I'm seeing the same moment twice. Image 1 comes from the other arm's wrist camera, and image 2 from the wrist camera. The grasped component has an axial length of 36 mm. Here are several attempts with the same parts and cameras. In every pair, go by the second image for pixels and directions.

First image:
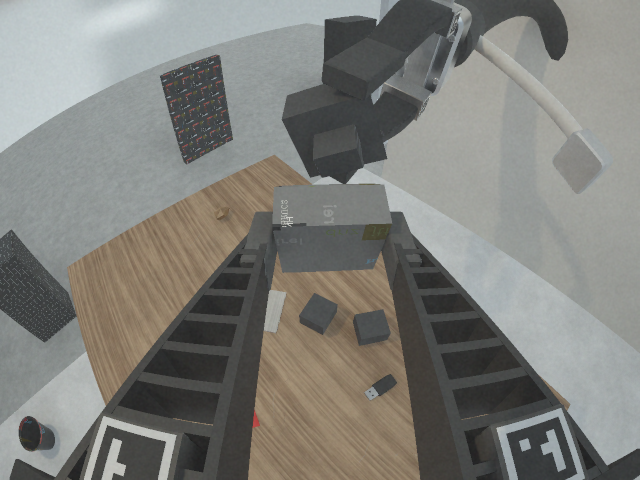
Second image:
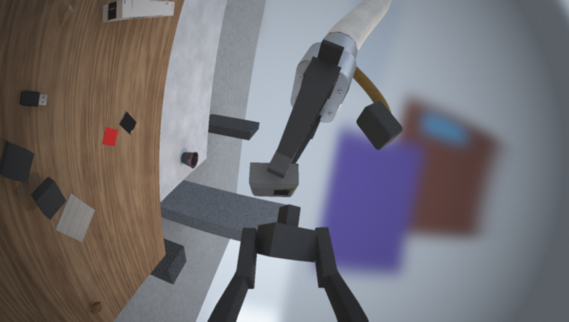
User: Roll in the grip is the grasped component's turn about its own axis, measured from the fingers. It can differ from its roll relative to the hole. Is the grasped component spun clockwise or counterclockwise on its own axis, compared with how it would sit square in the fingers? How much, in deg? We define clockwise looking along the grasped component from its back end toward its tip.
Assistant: 23.5° clockwise
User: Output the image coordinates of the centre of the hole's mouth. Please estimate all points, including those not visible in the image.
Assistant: [281, 192]
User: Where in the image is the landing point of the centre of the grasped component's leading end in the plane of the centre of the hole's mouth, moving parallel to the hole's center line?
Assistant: [289, 192]

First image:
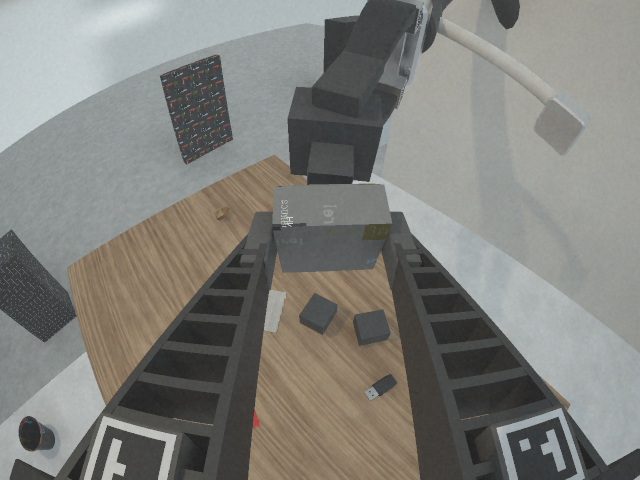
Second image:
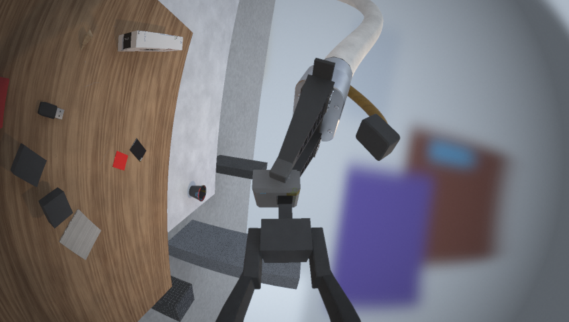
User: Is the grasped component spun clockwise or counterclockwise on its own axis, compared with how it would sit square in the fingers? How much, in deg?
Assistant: 0.9° counterclockwise
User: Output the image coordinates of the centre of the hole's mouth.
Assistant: [284, 200]
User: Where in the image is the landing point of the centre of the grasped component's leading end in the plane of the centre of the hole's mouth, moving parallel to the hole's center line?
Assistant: [284, 200]

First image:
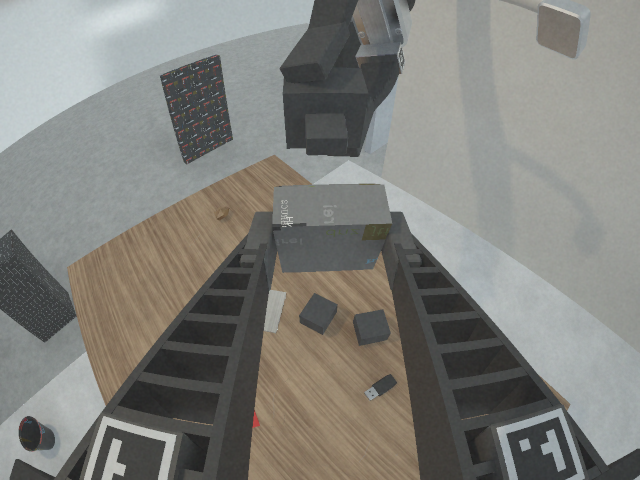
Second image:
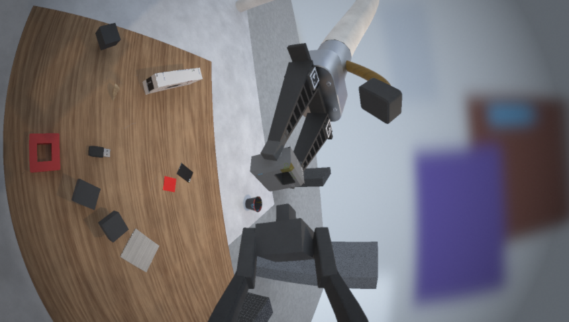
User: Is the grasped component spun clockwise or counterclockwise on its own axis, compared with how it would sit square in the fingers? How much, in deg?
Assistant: 22.1° counterclockwise
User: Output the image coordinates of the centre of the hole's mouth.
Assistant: [285, 178]
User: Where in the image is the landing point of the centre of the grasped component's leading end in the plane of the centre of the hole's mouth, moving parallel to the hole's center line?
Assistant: [285, 178]

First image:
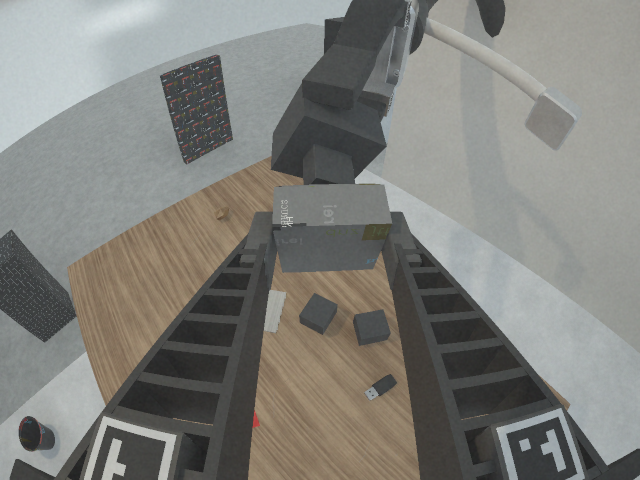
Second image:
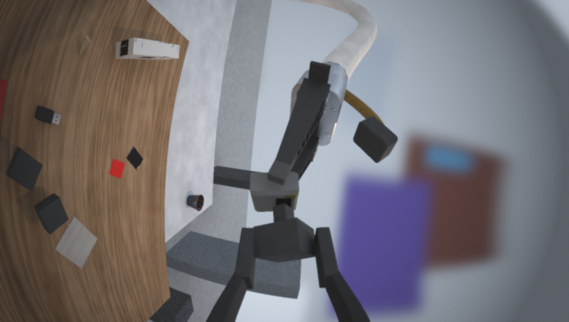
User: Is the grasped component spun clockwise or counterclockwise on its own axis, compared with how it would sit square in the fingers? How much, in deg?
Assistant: 26.6° counterclockwise
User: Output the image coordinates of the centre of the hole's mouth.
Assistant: [283, 203]
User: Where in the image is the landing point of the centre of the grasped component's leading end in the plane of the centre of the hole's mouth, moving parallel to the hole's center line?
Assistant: [283, 203]

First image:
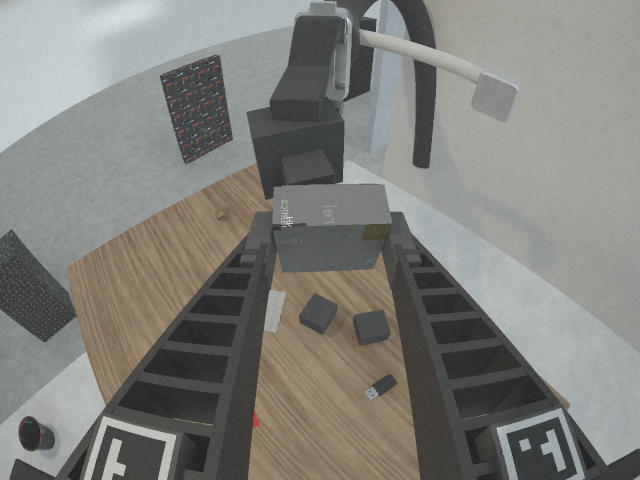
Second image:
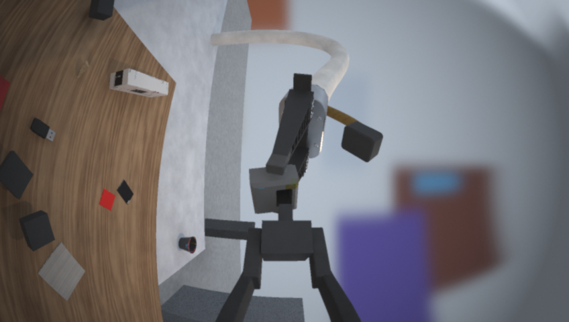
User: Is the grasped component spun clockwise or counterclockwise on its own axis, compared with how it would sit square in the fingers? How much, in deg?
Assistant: 1.4° clockwise
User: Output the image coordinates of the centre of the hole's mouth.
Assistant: [284, 198]
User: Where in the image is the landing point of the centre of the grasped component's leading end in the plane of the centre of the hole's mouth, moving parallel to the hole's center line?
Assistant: [284, 203]
